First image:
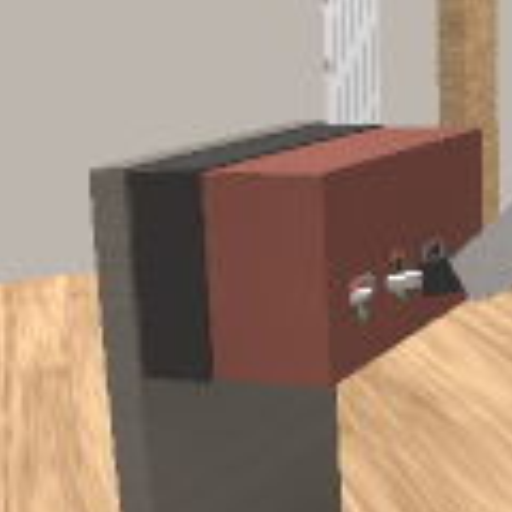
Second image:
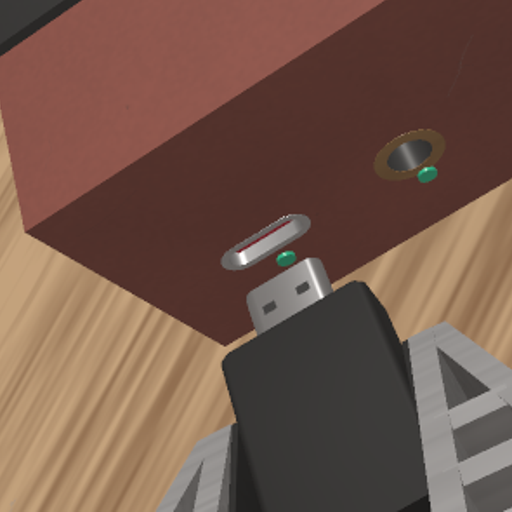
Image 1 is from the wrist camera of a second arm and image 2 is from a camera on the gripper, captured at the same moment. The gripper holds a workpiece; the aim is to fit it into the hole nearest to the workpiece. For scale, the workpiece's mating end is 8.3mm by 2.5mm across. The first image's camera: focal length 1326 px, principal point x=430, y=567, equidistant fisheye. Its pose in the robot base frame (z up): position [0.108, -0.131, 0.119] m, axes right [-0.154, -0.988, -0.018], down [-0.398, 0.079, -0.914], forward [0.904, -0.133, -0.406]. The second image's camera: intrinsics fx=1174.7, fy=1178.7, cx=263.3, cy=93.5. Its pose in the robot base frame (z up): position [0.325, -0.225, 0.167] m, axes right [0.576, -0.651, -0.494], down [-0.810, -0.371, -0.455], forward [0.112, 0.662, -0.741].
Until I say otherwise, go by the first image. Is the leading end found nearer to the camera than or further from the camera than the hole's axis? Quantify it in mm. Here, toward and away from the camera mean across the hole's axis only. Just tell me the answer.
further, 0.6 mm

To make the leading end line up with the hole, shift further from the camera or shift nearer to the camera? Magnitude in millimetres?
nearer, 0.6 mm

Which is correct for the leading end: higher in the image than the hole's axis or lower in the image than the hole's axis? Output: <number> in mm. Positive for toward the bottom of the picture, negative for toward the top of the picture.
-1.5

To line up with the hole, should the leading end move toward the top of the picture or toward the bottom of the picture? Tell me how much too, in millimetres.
down, 1.5 mm
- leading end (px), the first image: x=394, y=282
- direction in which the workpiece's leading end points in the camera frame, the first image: [-0.94, 0.10, 0.34]
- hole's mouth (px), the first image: x=361, y=289
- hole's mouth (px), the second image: x=265, y=242
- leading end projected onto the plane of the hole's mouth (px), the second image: x=266, y=233

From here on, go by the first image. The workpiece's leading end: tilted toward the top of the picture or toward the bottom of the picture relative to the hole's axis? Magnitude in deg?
down, 12.8 degrees

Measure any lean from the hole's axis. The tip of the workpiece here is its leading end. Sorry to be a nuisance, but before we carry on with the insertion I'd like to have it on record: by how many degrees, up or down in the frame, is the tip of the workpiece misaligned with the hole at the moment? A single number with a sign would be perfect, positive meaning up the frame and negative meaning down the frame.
-12.8°
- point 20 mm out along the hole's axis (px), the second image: x=329, y=421

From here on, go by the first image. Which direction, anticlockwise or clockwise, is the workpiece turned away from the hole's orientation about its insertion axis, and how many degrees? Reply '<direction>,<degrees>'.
clockwise,5.3
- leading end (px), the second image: x=283, y=280
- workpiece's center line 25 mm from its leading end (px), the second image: x=362, y=497
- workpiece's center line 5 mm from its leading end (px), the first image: x=422, y=277
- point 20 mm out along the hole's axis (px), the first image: x=474, y=296
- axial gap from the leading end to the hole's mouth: 5.7 mm
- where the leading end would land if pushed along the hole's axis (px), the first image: x=363, y=280
